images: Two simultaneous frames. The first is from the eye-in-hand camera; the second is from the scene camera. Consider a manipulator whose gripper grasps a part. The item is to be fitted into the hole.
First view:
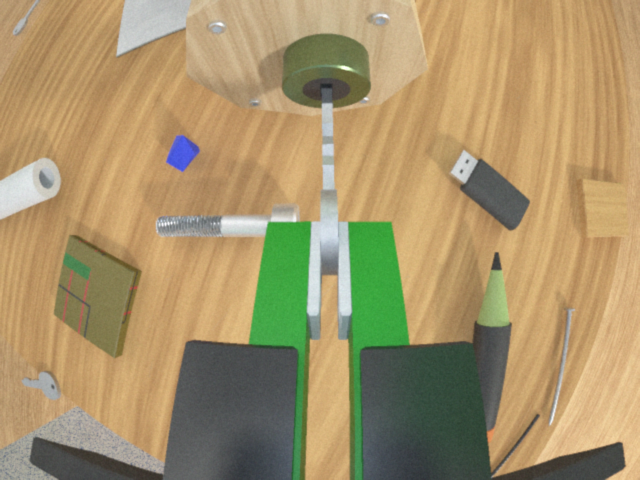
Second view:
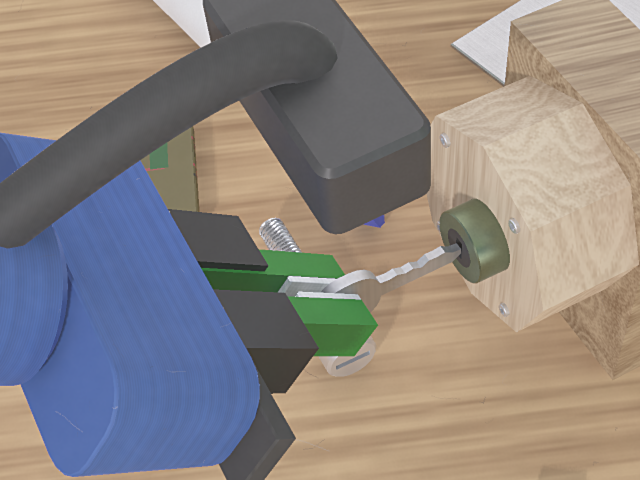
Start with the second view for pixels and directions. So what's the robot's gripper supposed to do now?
It's lined up and straight, so guide it straight in.
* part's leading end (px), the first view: [326, 90]
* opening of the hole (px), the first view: [326, 90]
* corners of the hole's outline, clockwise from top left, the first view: [319, 83], [332, 83], [332, 96], [320, 96]
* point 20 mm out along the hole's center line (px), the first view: [327, 160]
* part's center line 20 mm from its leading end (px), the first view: [328, 160]
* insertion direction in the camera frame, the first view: [0.00, -1.00, 0.04]
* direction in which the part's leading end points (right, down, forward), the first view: [-0.01, -1.00, 0.04]
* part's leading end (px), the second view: [458, 248]
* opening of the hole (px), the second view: [458, 248]
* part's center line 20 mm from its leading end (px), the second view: [401, 275]
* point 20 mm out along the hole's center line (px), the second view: [401, 274]
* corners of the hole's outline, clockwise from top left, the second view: [456, 236], [462, 244], [461, 259], [455, 251]
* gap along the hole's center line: 0 mm
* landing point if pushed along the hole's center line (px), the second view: [459, 248]
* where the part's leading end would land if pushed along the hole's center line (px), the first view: [326, 89]
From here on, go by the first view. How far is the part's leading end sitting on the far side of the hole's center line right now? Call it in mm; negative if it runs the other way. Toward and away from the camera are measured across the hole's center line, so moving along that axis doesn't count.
0
